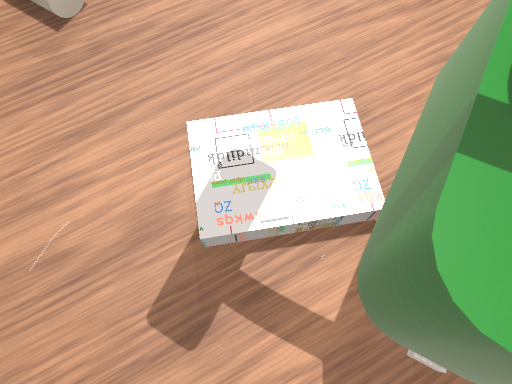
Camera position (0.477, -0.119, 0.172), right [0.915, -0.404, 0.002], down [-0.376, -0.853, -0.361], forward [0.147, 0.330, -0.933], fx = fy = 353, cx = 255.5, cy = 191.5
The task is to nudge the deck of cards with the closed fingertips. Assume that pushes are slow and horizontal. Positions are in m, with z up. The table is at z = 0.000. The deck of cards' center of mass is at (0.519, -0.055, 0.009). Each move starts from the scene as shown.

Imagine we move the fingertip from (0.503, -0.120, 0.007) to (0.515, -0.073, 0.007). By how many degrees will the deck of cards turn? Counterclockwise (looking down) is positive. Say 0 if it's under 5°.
0

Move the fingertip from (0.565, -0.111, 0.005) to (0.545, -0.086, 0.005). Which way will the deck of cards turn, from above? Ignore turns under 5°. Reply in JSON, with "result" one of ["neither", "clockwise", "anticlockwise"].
{"result": "neither"}

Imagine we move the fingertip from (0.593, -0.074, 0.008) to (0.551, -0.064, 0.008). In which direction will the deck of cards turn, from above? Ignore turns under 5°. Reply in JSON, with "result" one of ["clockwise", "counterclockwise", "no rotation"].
{"result": "no rotation"}

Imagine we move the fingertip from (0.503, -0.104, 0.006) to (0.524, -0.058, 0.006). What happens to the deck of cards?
It slides, and turns counterclockwise by about 15° (seen from above).

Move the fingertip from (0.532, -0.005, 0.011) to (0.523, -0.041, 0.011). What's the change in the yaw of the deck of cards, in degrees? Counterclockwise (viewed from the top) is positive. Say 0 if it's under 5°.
0

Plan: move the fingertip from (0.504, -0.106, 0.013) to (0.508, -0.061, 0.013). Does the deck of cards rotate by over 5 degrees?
Yes

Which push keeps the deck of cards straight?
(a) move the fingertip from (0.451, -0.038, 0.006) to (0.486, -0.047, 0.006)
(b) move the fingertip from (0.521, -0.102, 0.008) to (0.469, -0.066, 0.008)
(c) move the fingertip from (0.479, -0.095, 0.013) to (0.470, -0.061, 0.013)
(a)
